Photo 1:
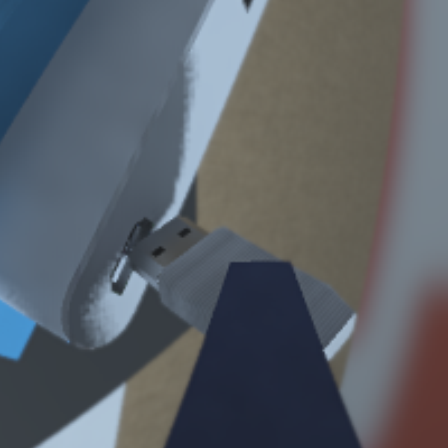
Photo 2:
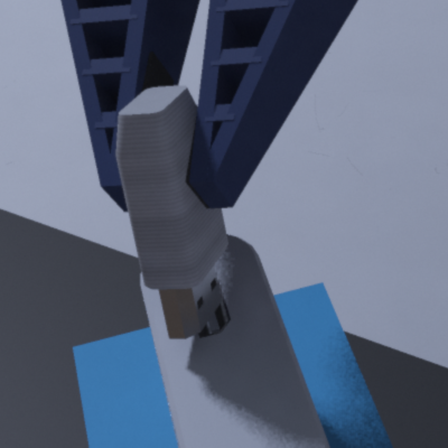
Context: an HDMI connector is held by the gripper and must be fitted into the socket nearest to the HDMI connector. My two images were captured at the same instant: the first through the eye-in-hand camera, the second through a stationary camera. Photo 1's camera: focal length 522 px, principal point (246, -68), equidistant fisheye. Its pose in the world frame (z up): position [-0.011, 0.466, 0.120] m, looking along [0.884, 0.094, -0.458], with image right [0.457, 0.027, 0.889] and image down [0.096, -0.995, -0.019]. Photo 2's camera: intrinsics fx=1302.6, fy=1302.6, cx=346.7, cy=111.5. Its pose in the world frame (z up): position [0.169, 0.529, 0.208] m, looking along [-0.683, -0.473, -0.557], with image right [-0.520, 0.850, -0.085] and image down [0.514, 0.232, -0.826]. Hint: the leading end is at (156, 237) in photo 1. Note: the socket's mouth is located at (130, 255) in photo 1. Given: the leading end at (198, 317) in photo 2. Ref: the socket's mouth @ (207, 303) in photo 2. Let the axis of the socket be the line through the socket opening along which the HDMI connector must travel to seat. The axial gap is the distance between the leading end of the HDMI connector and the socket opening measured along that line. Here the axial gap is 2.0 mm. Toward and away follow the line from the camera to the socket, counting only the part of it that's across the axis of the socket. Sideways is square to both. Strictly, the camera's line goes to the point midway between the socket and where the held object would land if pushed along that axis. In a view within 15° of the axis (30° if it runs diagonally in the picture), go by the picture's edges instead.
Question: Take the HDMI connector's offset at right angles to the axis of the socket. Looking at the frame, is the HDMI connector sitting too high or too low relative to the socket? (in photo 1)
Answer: Too high
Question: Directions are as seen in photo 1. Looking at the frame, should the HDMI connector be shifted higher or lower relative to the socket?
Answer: Lower
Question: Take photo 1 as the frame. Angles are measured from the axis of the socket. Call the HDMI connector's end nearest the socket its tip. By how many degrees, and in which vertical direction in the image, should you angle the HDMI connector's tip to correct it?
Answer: 16° down
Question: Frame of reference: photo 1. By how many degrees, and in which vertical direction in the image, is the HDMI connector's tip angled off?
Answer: 16° up
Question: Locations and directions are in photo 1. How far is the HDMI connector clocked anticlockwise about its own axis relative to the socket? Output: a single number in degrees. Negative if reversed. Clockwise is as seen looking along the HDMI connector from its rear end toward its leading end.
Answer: -29
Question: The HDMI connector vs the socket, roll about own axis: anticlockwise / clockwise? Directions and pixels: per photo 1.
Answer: Clockwise
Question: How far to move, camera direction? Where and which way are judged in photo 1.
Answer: 2.8 mm toward the camera.
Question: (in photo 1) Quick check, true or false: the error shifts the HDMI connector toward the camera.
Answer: False
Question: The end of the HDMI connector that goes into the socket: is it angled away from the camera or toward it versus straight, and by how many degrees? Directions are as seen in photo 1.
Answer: Away from the camera, 2°
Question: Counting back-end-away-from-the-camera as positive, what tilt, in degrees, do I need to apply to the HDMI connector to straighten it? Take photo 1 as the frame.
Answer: 2 degrees
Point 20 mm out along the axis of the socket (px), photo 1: (232, 290)
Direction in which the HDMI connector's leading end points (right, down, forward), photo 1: [-0.76, -0.16, 0.63]
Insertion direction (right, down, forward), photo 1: [-0.89, 0.02, 0.46]
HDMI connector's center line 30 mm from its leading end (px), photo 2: (161, 140)
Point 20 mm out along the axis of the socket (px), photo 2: (189, 206)
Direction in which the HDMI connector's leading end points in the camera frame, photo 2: [0.15, 0.94, 0.32]
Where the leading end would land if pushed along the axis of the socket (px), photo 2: (200, 327)
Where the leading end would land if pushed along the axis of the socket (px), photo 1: (147, 234)
